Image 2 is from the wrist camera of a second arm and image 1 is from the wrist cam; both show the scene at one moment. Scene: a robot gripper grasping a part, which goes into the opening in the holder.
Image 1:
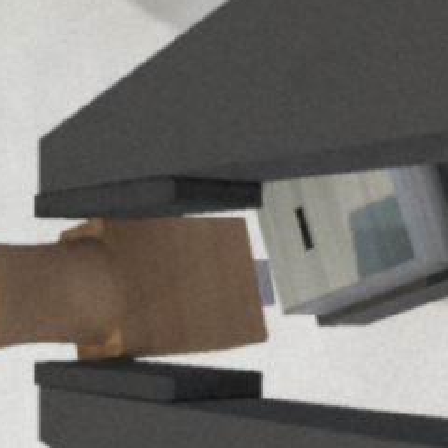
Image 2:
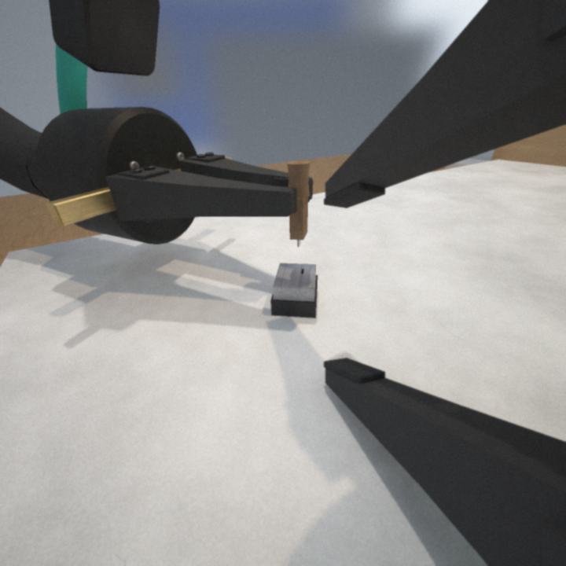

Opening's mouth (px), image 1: [304, 228]
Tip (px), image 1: [269, 283]
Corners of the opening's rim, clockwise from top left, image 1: [294, 209], [302, 205], [314, 247], [305, 251]
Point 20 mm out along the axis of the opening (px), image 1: [175, 224]
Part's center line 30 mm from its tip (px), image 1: [51, 292]
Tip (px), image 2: [299, 245]
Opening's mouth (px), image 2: [302, 271]
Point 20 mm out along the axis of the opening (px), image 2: [303, 234]
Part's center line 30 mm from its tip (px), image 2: [298, 185]
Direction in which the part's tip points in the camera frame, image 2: [0.03, 0.87, 0.49]
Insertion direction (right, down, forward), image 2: [0.02, 0.85, 0.52]
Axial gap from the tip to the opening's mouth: 11 mm
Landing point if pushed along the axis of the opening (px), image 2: [298, 264]
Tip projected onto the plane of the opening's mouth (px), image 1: [337, 282]
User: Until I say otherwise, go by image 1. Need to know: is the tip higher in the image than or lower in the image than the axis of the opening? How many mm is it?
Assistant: Lower, 6 mm
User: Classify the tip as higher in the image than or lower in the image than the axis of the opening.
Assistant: Lower
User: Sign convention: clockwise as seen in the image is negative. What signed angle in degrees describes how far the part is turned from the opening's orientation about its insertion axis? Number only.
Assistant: -7
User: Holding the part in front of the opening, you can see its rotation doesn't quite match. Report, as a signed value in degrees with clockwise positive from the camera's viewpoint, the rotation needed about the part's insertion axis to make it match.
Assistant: -7 degrees
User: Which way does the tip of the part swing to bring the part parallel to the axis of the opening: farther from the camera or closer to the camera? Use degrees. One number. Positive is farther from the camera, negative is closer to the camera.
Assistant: -1
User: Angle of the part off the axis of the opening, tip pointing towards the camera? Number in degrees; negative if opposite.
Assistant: -1
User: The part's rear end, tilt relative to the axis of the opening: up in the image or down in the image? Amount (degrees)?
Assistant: Down, 2°
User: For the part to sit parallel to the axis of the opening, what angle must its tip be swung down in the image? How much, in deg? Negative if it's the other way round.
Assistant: 2
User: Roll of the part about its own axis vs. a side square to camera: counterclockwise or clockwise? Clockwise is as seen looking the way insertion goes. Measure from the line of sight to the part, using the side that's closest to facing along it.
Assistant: Counterclockwise
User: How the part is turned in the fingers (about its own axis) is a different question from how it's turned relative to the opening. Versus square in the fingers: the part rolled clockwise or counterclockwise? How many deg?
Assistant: Counterclockwise, 12°
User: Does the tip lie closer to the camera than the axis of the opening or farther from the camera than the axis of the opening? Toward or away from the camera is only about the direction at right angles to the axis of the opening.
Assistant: Closer
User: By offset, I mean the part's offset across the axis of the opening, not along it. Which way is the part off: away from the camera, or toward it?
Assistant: toward
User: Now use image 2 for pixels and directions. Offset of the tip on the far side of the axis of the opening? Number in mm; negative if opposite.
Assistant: 8
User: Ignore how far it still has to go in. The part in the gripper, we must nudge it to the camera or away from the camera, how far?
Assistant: To the camera, 8 mm.
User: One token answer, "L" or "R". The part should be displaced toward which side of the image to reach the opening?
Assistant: R
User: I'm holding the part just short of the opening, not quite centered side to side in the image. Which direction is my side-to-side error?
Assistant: Leftward.
